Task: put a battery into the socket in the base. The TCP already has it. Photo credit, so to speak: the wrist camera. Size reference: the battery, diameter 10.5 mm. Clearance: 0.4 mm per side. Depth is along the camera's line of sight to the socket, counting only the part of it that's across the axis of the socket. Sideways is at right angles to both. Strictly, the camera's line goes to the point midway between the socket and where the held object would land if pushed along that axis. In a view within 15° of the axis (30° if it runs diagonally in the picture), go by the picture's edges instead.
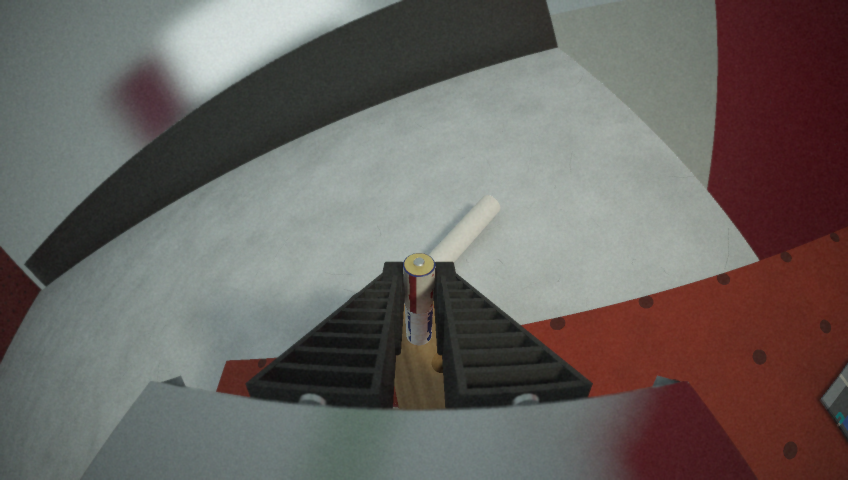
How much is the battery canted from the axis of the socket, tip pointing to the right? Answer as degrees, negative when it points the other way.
-18
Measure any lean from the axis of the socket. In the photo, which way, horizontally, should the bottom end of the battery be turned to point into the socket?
Right
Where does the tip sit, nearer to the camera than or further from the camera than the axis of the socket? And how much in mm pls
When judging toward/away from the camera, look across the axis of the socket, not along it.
11 mm further
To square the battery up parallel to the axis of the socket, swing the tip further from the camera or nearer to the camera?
nearer
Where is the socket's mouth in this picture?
[444, 361]
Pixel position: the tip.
[419, 334]
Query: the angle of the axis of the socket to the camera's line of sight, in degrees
32
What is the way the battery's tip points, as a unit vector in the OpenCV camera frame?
[0.00, 0.72, 0.69]
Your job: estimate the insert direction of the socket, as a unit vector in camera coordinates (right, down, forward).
[0.36, 0.68, 0.63]
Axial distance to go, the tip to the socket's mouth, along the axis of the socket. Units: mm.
11 mm
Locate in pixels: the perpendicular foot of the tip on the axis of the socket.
[435, 349]
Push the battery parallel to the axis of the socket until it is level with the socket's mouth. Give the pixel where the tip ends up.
[428, 347]
